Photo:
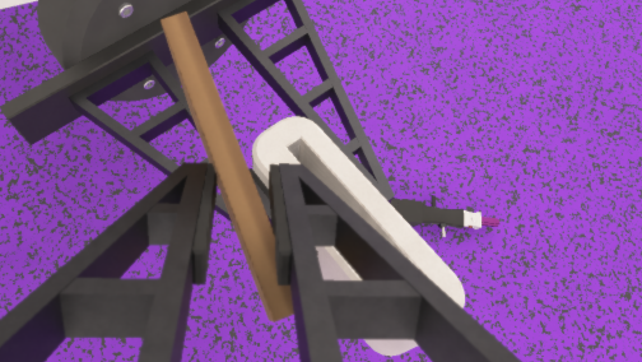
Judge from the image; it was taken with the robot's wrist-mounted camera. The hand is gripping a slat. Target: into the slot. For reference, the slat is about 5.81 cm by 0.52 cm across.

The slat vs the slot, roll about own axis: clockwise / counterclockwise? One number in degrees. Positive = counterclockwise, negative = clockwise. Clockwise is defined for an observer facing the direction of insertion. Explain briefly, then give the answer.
Across its leading end, its midline runs from [227, 210] to [246, 202]
Matched to the slot, that would run from [228, 212] to [244, 200]
So it's rolled about 16° clockwise
Final answer: -16
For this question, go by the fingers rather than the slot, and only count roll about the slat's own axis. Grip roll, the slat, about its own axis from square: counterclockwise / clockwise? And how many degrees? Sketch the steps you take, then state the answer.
Across its leading end, its midline runs from [227, 210] to [246, 202]
Square in the fingers, that would run from [226, 206] to [246, 206]
So it's rolled about 21° counterclockwise
Final answer: 21 degrees counterclockwise
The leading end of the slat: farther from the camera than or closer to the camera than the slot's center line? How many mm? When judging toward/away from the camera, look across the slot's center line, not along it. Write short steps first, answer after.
Leading end at [236, 206], slot at [357, 213]
Gap along the axis ≈ 14.7 mm
Pushed straight in, it lands at [239, 225]
Its miss has a component of 32.5 px closer to the camera
Scale that way ≈ 3.32 px/mm
Offset = 32.5 / 3.32 = 9.8 mm
Final answer: 9.8 mm closer
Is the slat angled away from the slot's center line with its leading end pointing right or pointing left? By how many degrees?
2 degrees left
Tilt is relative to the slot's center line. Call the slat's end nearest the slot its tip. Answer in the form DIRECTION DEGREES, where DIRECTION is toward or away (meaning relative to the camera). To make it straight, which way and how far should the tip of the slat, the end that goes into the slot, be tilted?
toward 9
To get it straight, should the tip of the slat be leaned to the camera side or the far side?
Lean it 9° to the camera side.
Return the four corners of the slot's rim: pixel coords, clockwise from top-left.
[286, 146], [300, 137], [438, 291], [423, 303]
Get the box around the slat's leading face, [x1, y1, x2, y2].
[190, 106, 288, 320]
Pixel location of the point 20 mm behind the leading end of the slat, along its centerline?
[233, 188]
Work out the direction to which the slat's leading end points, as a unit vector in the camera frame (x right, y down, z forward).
[0.01, 0.30, 0.95]
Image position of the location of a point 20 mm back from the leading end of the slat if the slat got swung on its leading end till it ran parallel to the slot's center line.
[232, 174]
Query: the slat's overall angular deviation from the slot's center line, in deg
10
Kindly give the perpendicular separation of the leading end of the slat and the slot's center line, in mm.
33.9
